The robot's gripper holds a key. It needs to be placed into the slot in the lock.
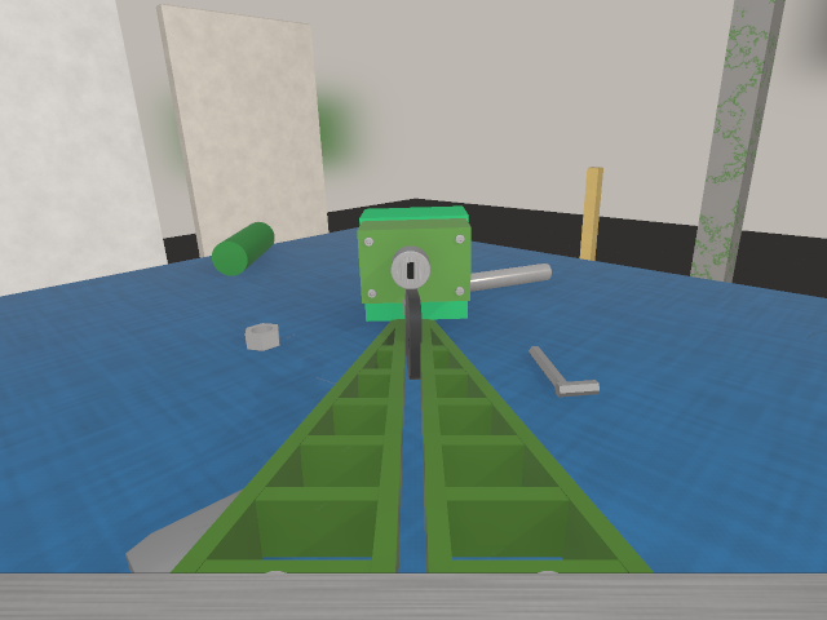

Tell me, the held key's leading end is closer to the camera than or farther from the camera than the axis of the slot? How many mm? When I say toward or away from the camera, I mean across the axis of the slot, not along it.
Farther, 2.3 mm

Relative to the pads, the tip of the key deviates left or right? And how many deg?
Left, 4 degrees

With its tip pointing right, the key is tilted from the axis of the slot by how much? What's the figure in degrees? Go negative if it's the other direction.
-4

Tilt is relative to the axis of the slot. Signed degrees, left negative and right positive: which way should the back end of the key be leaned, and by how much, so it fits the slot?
-4°

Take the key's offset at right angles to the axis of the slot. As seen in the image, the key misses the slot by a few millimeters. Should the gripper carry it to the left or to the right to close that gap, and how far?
To the right, 1.3 mm

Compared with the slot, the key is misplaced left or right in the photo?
Left

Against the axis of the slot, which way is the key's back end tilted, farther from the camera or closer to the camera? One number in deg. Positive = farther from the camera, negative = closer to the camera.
-3

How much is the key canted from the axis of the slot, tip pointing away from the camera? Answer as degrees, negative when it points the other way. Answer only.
3

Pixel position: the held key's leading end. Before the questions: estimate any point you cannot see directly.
(406, 302)

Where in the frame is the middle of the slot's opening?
(410, 270)

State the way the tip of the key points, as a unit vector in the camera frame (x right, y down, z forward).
[-0.07, -0.28, 0.96]

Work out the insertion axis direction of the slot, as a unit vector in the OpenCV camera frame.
[0.00, -0.34, 0.94]

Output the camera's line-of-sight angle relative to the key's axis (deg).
16 degrees

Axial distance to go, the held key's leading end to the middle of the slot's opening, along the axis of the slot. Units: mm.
40.7 mm

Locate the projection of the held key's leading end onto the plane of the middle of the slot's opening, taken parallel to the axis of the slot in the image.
(407, 275)
